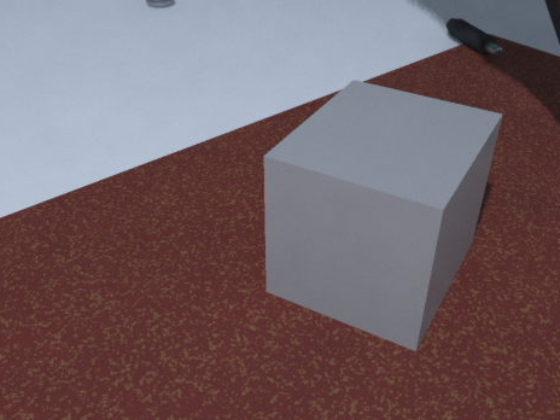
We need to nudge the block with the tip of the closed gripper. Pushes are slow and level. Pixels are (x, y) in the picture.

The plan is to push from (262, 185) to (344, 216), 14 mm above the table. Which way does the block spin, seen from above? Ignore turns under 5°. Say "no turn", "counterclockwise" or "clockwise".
no turn
